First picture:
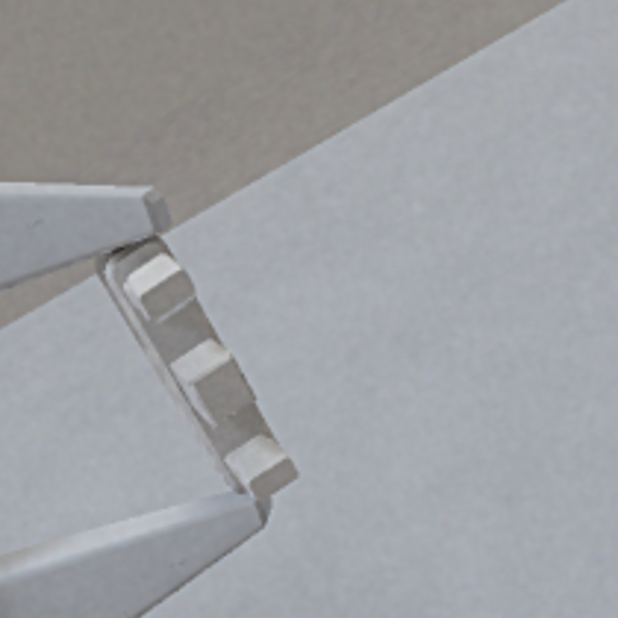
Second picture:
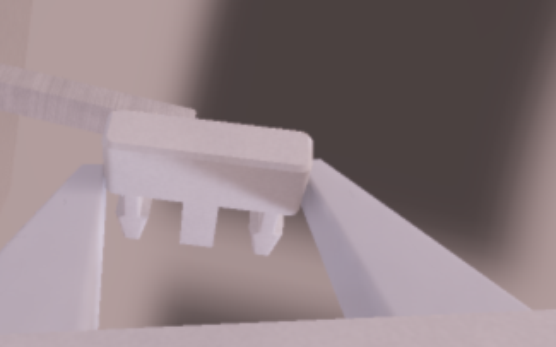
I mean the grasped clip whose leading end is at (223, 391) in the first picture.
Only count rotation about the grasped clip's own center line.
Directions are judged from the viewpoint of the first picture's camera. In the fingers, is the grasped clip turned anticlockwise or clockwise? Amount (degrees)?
Anticlockwise, 10°

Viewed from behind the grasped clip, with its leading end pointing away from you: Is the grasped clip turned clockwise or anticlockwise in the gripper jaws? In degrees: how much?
Clockwise, 10°

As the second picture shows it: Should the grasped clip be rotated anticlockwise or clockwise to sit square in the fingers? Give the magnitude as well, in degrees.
Anticlockwise, 10°
